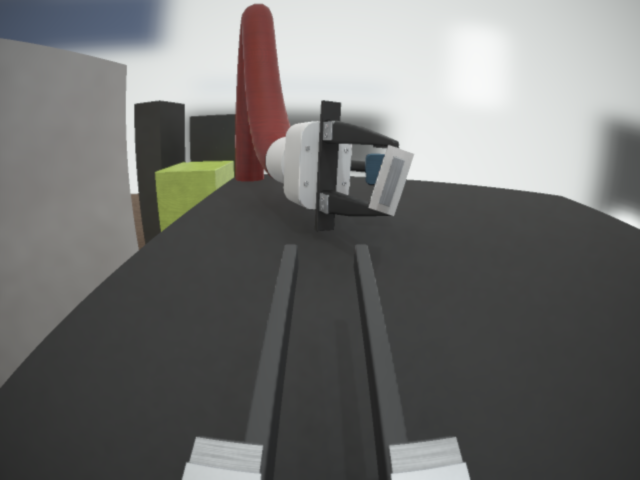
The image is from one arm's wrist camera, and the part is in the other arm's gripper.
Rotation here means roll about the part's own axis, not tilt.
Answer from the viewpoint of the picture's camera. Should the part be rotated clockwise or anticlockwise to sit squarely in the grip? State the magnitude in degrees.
13° anticlockwise

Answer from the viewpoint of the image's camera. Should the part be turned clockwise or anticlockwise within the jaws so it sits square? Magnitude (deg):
13° anticlockwise

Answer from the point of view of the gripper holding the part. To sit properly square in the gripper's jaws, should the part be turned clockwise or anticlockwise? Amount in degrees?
13° clockwise

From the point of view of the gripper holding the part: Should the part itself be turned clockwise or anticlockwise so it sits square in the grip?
clockwise
